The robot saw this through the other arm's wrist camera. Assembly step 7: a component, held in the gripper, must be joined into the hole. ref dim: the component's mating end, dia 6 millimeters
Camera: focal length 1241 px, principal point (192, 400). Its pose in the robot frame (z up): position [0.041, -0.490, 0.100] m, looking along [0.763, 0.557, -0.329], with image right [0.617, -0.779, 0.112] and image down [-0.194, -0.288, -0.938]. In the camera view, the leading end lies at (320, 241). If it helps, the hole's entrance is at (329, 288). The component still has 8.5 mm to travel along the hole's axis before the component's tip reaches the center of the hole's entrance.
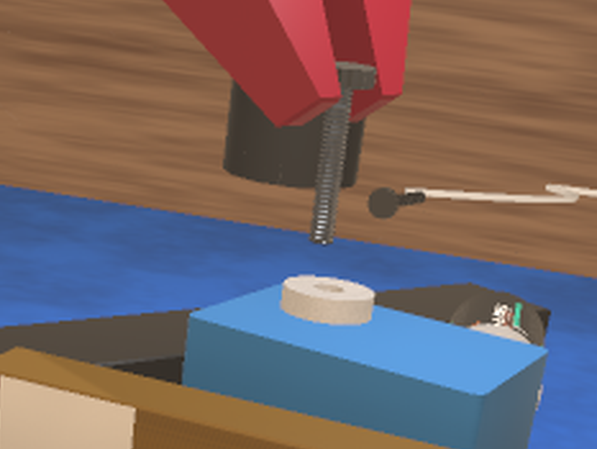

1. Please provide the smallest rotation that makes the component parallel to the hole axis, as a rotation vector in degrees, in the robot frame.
[-1, 3, 0]
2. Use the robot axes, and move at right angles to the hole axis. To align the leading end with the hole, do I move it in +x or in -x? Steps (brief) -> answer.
Move right ≈ 3.5 mm, along [0.51, -0.86, 0.00]
Move away from the camera ≈ -8.7 mm, along [0.86, 0.51, 0.00]
x: 3.5 × 0.51 + -8.7 × 0.86 = -5.7 mm
Final answer: -x
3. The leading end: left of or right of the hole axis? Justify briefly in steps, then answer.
Leading end at (320, 241), hole at (329, 288)
Gap along the axis ≈ 8.5 mm
Pushed straight in, it lands at (315, 277)
Its miss has a component of 15.1 px left
Scale that way ≈ 4.38 px/mm
Offset = 15.1 / 4.38 = 3.4 mm
Final answer: Left
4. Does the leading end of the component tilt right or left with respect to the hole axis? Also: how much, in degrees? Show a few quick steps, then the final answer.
Leading end at (320, 241)
30 mm back along its center line: (338, 109)
If it were straight, that would be at (340, 109)
The difference has a component of 2.1 px left
At about 4.52 px/mm, that's 2.1 / 4.52 = 0.5 mm
Its tail end leans asin(0.5 / 30) = 1° that way, so its leading end points right
Final answer: Right, 1°
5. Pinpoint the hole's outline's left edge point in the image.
(314, 285)
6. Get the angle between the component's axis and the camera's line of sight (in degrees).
76°
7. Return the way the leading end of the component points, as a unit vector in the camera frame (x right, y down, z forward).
[-0.09, 0.92, 0.37]
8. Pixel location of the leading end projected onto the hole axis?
(334, 251)
